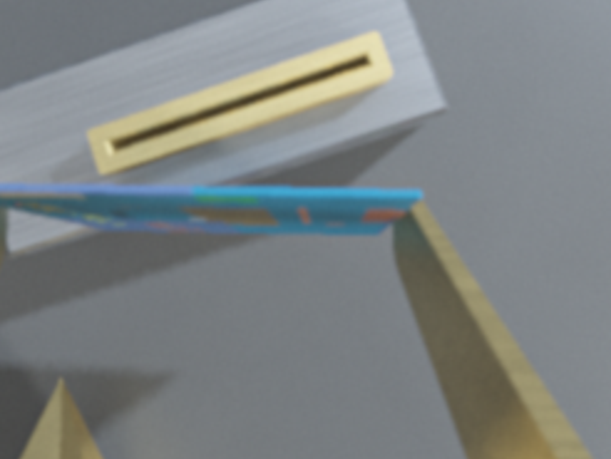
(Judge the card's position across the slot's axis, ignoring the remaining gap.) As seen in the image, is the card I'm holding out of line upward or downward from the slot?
downward

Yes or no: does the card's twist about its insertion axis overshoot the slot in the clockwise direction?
Yes

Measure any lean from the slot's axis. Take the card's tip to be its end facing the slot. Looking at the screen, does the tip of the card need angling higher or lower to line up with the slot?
Higher
